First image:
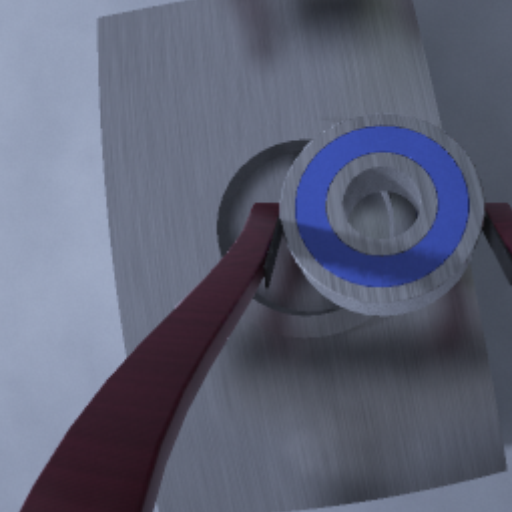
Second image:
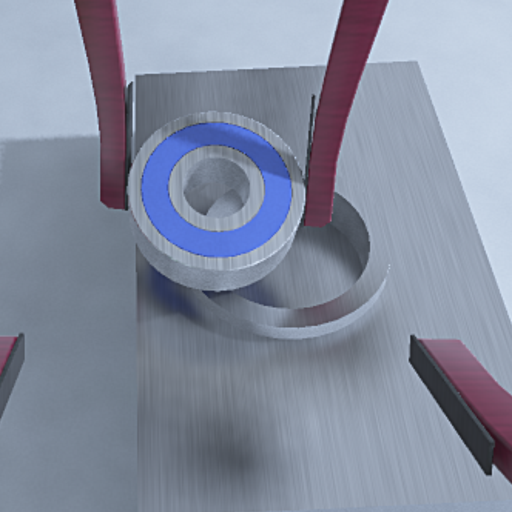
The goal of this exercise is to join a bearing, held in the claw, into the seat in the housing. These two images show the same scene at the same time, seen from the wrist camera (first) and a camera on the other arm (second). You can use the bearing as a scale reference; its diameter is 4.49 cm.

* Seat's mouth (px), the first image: (304, 226)
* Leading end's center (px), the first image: (383, 224)
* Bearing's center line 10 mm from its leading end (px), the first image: (382, 209)
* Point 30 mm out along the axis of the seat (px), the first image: (294, 217)
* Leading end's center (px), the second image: (213, 210)
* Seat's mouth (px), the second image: (284, 238)
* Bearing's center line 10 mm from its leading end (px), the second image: (215, 194)
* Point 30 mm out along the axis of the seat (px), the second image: (291, 162)
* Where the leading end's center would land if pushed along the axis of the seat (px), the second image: (213, 232)
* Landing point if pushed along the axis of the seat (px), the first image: (381, 226)
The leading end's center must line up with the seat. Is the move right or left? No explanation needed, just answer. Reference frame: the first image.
Left
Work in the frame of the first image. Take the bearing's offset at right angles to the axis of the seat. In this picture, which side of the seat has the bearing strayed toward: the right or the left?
It has strayed toward the right.
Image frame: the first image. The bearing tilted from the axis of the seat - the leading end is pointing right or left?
Right
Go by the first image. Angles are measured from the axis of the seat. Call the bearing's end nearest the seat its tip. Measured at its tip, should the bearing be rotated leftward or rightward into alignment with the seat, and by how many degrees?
Leftward, 5°
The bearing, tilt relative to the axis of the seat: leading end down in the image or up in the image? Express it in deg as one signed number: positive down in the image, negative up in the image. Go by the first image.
15
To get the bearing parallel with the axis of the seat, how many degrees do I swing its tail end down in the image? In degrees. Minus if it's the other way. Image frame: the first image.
15
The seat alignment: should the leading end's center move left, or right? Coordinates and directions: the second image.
Right
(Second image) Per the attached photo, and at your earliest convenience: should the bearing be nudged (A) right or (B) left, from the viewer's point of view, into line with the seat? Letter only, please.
A
